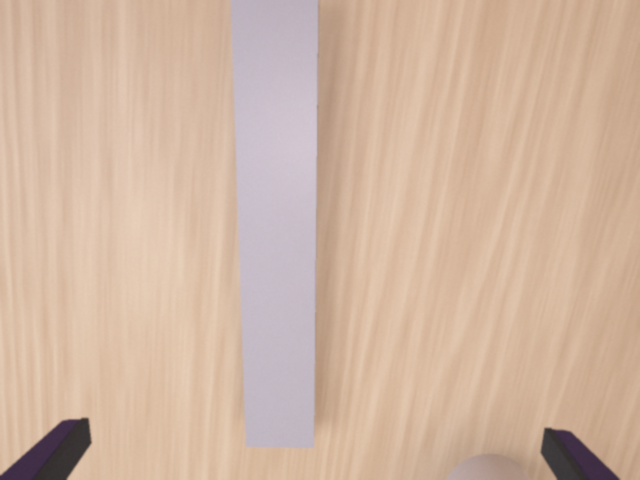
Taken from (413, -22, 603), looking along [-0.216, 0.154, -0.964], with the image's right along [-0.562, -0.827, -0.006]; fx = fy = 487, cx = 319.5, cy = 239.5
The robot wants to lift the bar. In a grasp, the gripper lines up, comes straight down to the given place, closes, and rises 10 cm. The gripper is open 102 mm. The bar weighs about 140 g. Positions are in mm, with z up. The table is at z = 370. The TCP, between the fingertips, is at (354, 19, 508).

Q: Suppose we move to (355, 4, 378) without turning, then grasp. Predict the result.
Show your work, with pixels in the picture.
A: Open fingertips: (238, 239) and (451, 243)
Their height above the table: 8 mm
Way in: clear.
The fingers overlap it by 13 mm from their tips.
Width at the pads: 34 mm
Once gripped, the pads press on it head-on.
Weight: about 140 g
Center of mass: (279, 243), 1 mm horizontally from the middle of where it's gripped
The pads can hold that.
Answer: It's held firmly, and lifts cleanly.

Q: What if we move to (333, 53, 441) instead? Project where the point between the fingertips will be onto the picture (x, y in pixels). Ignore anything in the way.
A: (277, 401)
